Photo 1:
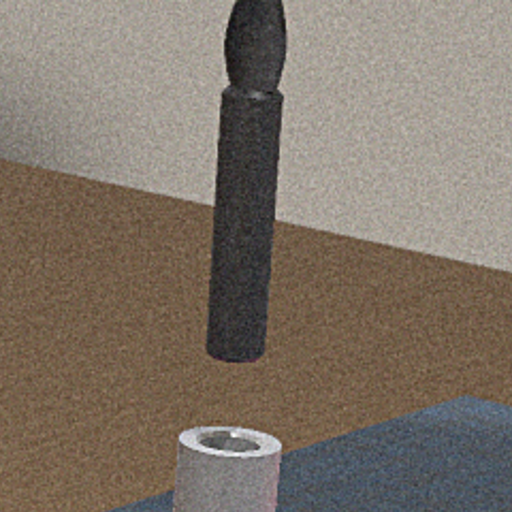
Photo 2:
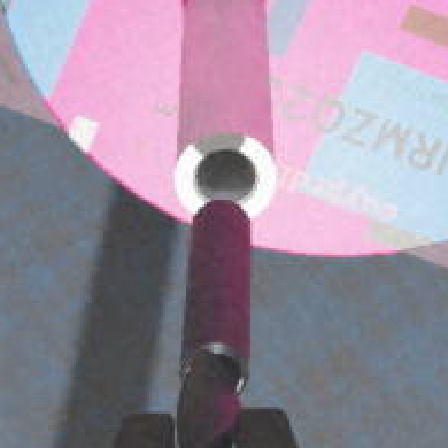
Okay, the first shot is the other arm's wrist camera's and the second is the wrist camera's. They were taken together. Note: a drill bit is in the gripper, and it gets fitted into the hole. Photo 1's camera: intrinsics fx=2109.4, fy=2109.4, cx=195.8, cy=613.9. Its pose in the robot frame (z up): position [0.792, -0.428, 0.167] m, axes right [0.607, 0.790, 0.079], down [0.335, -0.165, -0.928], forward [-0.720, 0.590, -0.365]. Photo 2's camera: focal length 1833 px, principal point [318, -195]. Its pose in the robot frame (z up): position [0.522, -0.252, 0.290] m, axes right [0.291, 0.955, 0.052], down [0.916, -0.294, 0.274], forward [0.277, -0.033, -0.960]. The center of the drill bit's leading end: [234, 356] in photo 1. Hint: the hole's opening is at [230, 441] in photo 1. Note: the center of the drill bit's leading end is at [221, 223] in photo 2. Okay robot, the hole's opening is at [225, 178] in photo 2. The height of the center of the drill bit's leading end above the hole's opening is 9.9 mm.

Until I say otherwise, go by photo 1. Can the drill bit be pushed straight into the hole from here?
Yes. It's lined up and straight, so slide it straight in.
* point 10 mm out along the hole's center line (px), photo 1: [237, 355]
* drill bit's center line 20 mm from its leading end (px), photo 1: [246, 175]
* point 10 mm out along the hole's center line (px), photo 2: [226, 221]
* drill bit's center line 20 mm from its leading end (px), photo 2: [216, 323]
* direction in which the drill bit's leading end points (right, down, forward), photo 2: [-0.03, -0.28, 0.96]
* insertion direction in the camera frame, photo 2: [-0.05, -0.27, 0.96]
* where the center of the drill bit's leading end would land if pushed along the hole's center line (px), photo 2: [221, 181]
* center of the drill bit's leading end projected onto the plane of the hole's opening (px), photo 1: [227, 442]
